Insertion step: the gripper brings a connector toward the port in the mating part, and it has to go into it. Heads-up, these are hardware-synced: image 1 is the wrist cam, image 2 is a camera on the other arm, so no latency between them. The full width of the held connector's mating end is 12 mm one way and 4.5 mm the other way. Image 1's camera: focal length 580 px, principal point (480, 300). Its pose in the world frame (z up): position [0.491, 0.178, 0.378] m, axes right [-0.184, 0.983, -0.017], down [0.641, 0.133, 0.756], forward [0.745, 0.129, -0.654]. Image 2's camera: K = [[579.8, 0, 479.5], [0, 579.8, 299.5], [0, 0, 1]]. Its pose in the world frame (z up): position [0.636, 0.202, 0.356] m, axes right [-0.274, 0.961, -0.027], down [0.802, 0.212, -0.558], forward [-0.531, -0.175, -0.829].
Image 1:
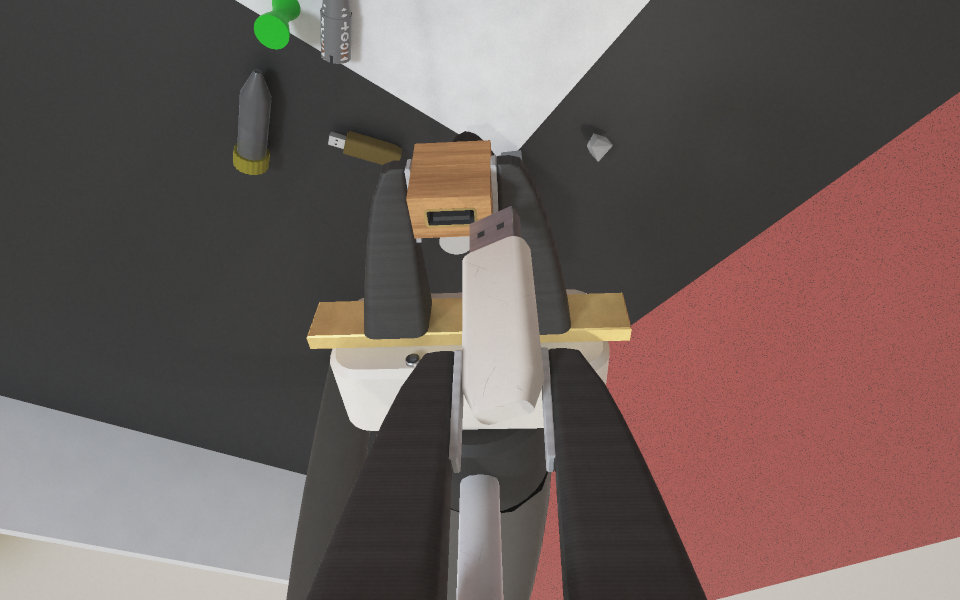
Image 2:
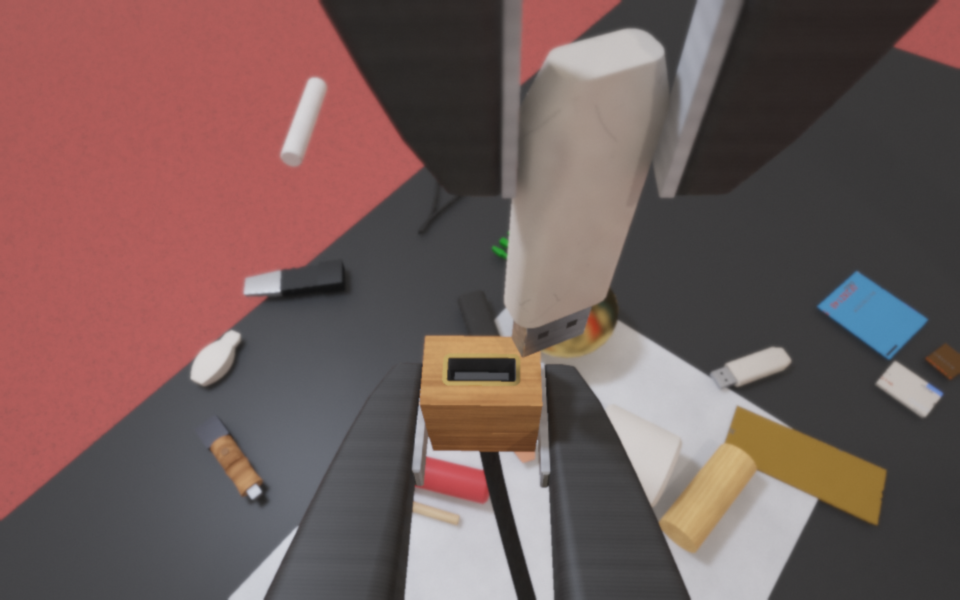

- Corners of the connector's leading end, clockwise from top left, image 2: (510, 337), (571, 313), (584, 334), (522, 359)

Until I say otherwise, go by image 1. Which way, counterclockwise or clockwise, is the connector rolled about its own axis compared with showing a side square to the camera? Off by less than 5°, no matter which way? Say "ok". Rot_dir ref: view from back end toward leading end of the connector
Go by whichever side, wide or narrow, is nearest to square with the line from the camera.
Counterclockwise

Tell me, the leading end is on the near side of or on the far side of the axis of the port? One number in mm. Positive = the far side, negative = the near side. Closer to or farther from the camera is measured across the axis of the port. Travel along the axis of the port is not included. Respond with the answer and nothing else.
-4.9

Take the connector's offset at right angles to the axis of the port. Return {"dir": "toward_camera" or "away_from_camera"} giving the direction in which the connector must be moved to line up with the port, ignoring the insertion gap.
{"dir": "away_from_camera"}
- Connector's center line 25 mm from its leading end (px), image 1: (498, 296)
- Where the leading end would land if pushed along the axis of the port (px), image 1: (494, 205)
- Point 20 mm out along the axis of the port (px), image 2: (478, 309)
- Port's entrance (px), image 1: (450, 217)

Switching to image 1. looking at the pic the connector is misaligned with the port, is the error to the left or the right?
to the right

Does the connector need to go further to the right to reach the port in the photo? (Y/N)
N
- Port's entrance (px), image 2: (481, 369)

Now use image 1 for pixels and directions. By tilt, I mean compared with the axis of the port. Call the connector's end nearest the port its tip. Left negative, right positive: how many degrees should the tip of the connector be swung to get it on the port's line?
2°
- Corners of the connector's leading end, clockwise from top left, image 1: (468, 223), (511, 204), (520, 217), (477, 235)

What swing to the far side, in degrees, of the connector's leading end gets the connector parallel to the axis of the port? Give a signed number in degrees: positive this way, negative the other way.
0
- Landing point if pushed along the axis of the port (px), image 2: (545, 352)

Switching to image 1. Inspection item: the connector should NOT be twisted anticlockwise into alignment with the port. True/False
True

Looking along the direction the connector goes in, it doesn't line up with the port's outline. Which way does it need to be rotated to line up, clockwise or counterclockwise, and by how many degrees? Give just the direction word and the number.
clockwise 26
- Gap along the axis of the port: 5.8 mm
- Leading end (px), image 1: (494, 220)
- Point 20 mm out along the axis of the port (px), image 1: (446, 274)

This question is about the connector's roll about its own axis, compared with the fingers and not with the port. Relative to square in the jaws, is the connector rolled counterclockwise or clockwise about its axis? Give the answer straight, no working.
Counterclockwise
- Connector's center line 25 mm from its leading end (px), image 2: (566, 244)
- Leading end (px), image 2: (547, 335)
